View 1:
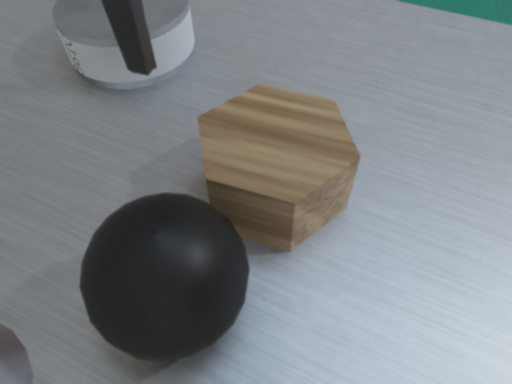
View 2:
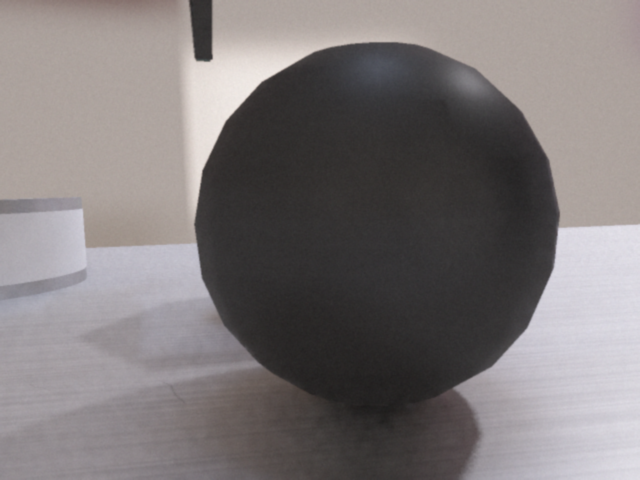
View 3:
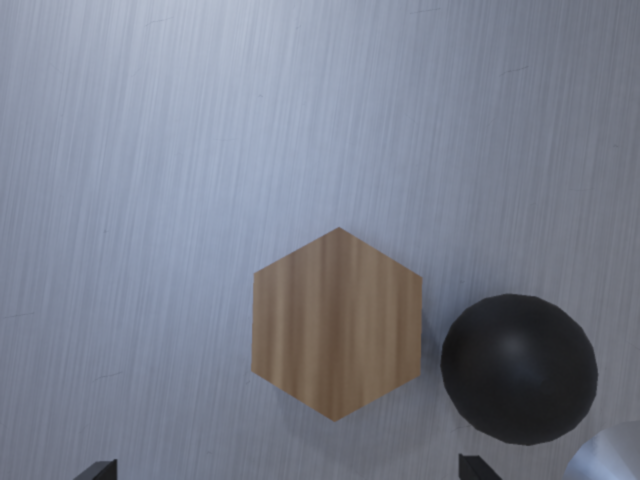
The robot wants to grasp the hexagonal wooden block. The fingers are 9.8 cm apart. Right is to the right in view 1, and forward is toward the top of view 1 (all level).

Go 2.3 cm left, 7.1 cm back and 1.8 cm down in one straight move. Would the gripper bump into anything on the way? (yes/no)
no
